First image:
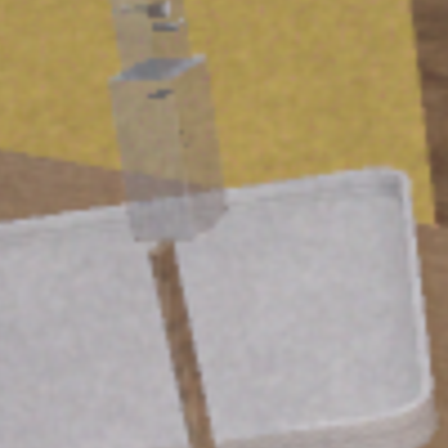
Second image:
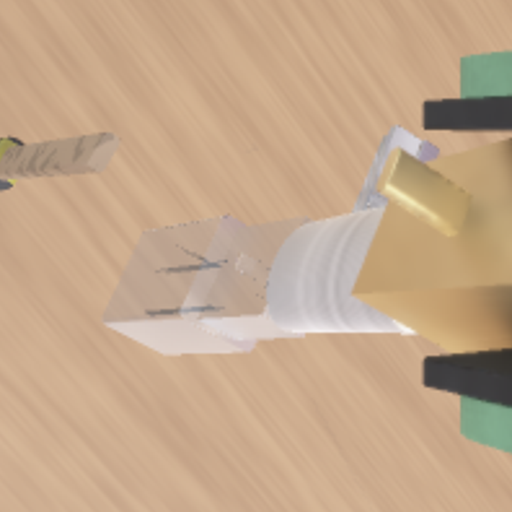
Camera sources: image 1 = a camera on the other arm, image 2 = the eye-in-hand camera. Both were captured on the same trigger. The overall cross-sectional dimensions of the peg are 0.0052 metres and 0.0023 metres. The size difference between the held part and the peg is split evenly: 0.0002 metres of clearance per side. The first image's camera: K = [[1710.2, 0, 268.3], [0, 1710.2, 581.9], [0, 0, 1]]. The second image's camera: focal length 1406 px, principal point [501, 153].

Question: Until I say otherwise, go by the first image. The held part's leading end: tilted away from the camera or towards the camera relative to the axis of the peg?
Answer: Towards
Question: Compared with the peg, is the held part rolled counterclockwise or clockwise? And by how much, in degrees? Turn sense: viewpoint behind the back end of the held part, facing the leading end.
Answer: Counterclockwise, 2°
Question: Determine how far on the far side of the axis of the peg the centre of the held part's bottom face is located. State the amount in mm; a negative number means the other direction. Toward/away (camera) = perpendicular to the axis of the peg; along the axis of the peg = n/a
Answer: -17
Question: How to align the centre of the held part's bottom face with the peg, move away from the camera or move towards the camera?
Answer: Away
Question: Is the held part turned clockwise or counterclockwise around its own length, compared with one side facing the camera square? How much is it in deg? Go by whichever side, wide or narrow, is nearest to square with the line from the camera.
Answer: Clockwise, 26°
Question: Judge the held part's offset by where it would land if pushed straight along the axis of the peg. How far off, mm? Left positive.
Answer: -4 mm
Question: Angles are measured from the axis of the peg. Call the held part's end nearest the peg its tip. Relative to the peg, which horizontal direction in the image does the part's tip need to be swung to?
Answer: Right
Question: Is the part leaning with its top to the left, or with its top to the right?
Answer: Top to the right
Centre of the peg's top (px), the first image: [160, 247]
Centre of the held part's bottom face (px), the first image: [181, 227]
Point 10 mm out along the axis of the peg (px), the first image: [147, 184]
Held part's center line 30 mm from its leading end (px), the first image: [148, 7]
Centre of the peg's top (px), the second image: [104, 151]
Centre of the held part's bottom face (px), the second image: [154, 292]
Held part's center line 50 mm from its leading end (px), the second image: [374, 268]
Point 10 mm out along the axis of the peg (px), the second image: [132, 148]
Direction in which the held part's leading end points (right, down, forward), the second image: [-0.61, 0.12, 0.78]
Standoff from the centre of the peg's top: 9 mm
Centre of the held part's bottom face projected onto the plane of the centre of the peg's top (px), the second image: [128, 289]
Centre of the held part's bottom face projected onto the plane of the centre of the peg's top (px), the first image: [193, 286]
